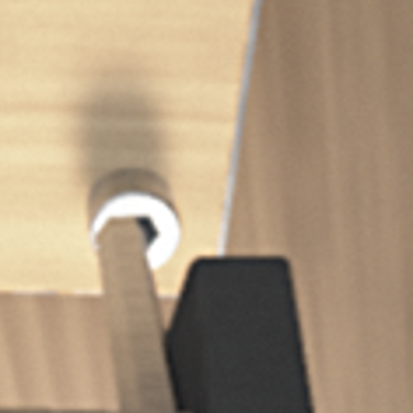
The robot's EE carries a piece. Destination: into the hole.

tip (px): (119, 234)
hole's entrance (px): (135, 234)
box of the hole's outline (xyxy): [112, 215, 158, 253]
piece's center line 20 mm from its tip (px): (136, 327)
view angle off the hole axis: 28.6 degrees
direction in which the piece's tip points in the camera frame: [0.06, -0.50, 0.87]
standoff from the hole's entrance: 19 mm
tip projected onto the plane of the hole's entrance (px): (105, 158)
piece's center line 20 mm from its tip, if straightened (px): (137, 336)

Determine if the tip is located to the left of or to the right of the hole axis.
left

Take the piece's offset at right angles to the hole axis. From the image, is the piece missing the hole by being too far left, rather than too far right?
Yes

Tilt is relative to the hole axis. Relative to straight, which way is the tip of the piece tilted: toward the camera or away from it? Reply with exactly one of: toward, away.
away

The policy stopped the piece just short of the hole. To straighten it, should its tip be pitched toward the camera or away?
Its tip should be pitched toward the camera.

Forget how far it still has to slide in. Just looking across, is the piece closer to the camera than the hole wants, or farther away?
closer

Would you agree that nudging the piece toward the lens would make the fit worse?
Yes
